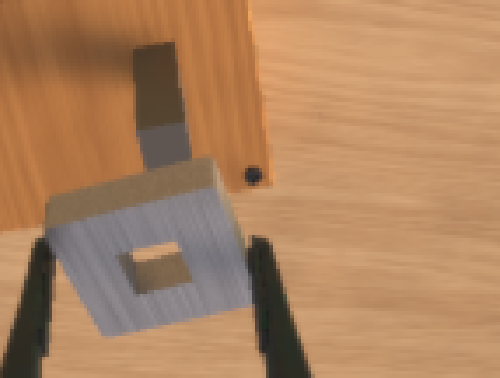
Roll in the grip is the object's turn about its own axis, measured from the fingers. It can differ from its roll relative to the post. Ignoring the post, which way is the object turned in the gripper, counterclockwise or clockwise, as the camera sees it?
It's turned counterclockwise in the gripper.
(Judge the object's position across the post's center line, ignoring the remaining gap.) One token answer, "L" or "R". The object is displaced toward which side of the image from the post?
L
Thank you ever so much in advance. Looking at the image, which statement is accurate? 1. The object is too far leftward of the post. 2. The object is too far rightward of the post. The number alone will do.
1
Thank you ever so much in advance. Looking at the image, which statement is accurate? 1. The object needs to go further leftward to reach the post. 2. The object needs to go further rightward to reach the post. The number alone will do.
2
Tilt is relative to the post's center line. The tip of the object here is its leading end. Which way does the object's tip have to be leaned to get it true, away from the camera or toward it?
Away
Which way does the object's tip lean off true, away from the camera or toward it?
Toward
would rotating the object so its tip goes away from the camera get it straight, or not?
yes
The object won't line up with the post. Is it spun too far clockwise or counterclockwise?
It's spun 8° too far counterclockwise.
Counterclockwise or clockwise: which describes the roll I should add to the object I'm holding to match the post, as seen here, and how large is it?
Clockwise, 8°.
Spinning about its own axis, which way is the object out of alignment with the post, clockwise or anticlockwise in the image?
It's out anticlockwise.
